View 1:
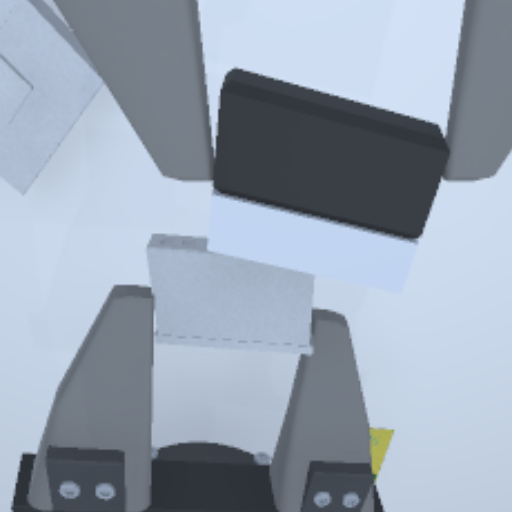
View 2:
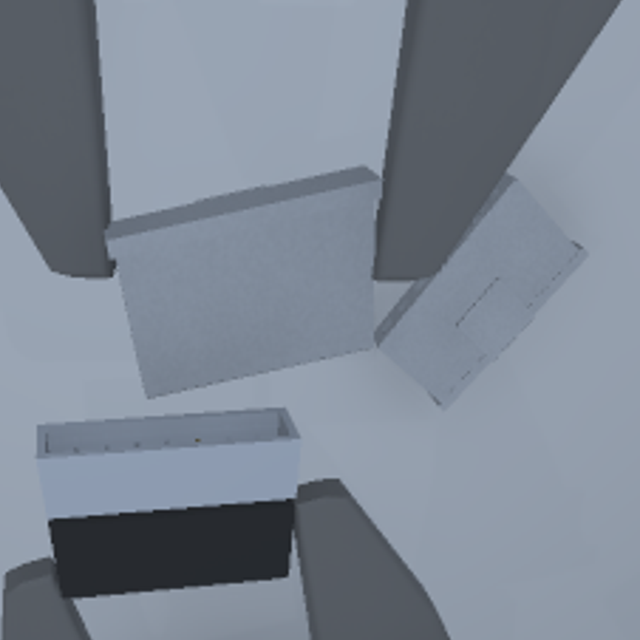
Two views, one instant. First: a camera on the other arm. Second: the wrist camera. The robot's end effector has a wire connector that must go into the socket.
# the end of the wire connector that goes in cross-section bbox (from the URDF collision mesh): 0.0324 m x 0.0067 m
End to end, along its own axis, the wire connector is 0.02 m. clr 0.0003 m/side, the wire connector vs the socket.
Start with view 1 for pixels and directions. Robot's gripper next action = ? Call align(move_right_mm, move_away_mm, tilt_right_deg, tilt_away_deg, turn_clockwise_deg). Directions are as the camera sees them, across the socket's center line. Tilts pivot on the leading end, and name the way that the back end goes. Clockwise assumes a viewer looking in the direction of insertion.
align(14.0, -8.6, -8, 0, 1)

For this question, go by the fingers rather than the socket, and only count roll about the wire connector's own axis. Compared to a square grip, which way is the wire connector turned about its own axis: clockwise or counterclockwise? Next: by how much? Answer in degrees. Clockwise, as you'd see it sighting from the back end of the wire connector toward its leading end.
Counterclockwise, 11°
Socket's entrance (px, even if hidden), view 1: (307, 260)
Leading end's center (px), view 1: (233, 246)
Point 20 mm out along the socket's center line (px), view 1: (286, 355)
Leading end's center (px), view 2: (255, 364)
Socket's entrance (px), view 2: (167, 431)
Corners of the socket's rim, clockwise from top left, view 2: (45, 428), (279, 411), (290, 435), (45, 453)
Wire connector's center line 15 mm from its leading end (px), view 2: (243, 246)
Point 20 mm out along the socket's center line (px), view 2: (159, 267)
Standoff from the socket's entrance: 4 mm
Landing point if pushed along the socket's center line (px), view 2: (253, 396)
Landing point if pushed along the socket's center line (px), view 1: (235, 222)
